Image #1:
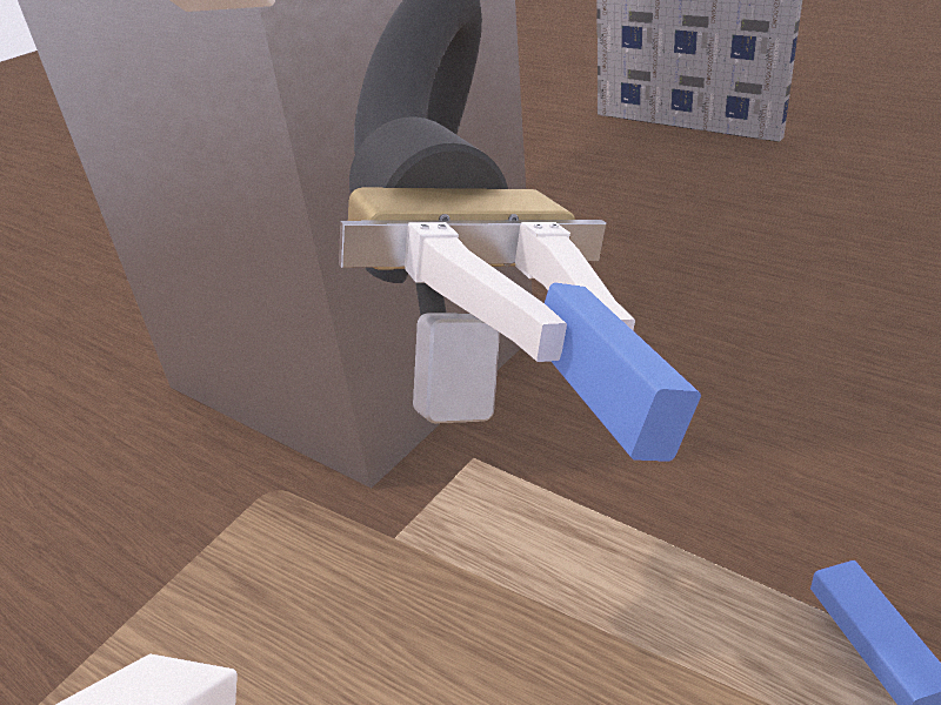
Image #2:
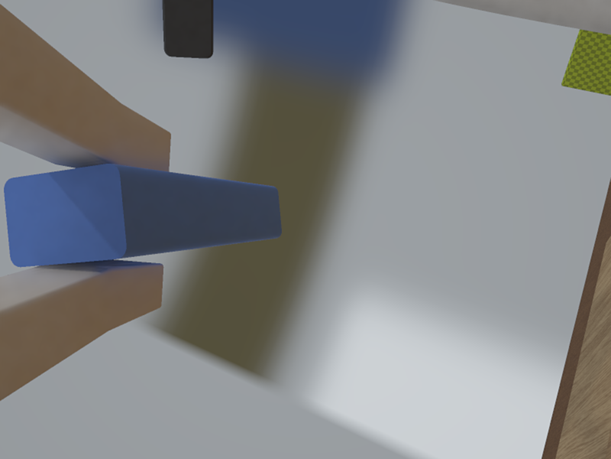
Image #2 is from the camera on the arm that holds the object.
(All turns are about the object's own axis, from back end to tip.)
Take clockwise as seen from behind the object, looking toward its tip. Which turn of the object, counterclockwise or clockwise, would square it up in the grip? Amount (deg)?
8° clockwise
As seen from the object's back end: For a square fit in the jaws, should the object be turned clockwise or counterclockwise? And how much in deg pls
8° clockwise
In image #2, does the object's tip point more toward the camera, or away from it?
Away
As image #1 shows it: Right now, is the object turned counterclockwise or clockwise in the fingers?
Clockwise
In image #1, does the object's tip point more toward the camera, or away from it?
Toward
